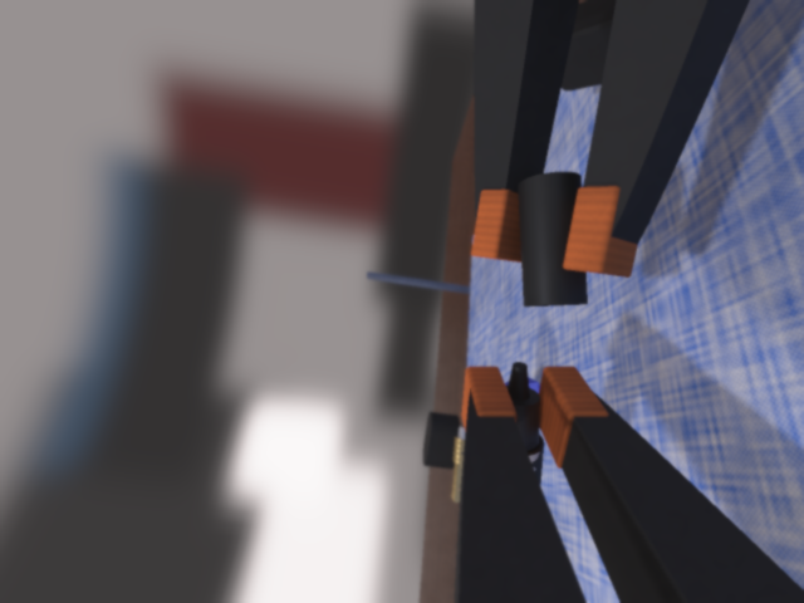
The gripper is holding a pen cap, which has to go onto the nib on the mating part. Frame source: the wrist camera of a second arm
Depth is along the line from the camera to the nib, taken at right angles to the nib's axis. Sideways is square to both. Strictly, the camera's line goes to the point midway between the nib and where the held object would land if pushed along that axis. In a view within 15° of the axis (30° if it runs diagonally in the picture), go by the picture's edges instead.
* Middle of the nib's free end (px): x=519, y=364
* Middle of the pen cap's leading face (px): x=554, y=305
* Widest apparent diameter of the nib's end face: 15 px
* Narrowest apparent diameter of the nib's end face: 6 px
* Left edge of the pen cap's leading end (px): x=523, y=306
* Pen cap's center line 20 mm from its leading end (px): x=551, y=236
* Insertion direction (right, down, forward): [0.03, 0.96, 0.28]
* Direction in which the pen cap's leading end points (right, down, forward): [0.04, 1.00, -0.03]
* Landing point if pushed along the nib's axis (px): x=550, y=361
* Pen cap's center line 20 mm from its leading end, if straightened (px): x=560, y=235
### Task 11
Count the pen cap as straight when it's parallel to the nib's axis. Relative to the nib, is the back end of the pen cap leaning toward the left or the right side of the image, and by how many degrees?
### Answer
Toward the left side, 6 degrees
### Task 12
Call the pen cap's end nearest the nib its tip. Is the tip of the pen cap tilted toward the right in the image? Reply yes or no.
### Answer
yes
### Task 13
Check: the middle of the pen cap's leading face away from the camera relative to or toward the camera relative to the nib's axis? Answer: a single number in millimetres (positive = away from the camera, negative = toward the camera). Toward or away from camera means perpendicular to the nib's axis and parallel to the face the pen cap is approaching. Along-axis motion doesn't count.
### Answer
4.7
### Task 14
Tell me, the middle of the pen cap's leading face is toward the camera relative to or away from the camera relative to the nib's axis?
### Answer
Away
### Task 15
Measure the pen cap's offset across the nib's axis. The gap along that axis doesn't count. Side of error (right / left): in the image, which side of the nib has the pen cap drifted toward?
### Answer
Right
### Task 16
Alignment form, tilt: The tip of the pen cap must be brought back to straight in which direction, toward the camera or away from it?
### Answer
The tip must be brought back 17° away from the camera.
